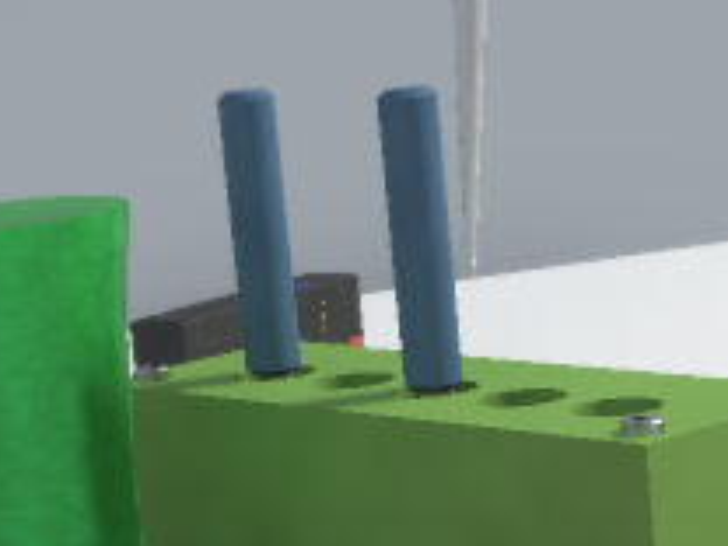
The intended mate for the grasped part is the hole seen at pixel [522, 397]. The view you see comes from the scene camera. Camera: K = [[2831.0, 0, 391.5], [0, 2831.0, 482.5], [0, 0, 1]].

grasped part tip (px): (470, 276)
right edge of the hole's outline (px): (568, 393)
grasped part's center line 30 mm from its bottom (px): (468, 41)
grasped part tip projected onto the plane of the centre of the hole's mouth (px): (482, 405)
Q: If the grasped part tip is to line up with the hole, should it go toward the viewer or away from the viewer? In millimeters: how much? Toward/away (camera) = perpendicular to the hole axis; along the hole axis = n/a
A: Can't tell exactly from this view: somewhere between 1.0 mm away and 12.0 mm away. I'd look again from closer, or from another side.
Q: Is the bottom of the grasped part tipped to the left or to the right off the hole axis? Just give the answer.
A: left
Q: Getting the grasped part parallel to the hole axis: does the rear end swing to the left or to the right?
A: left
